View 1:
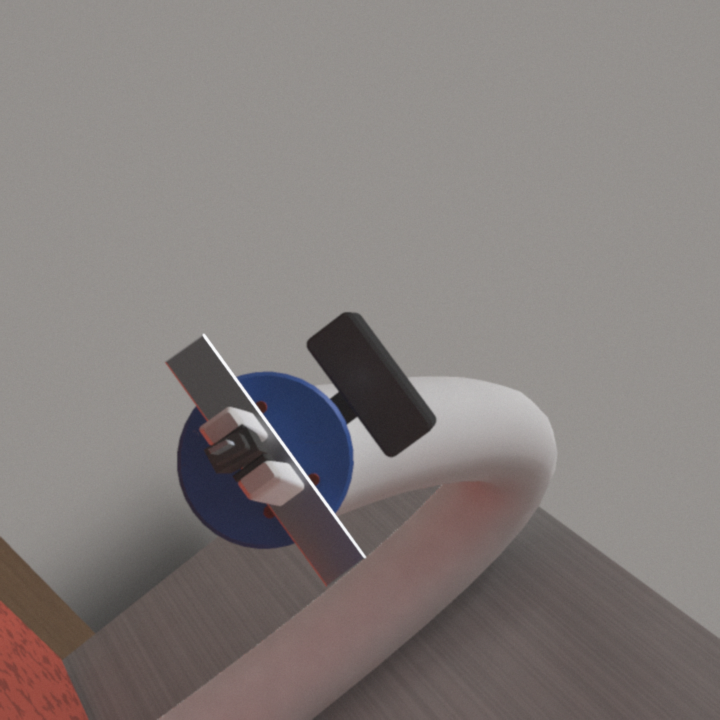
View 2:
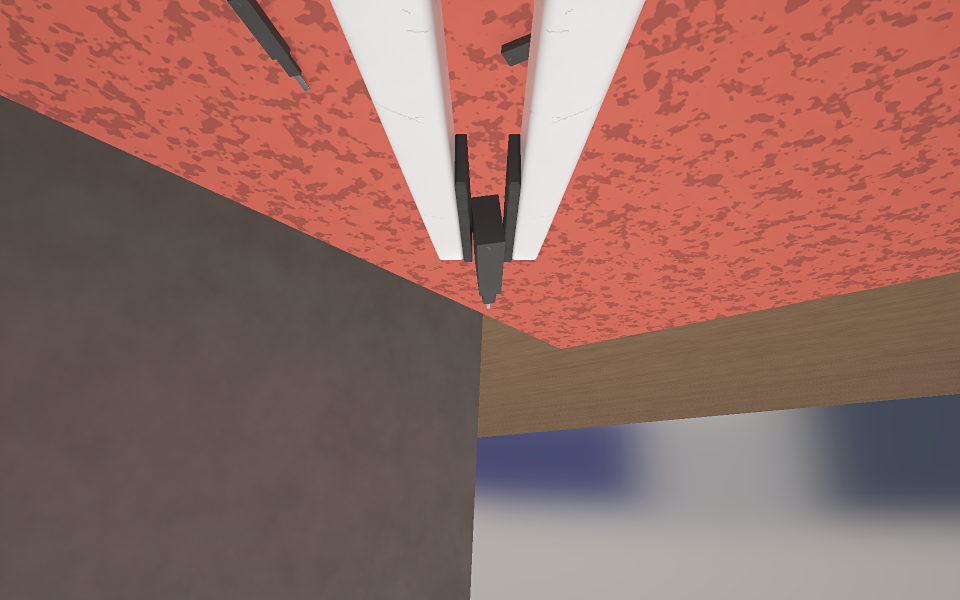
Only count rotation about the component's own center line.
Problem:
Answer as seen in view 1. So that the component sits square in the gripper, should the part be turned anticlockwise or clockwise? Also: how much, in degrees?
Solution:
7.5° anticlockwise
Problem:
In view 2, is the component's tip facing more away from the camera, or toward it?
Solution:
Away
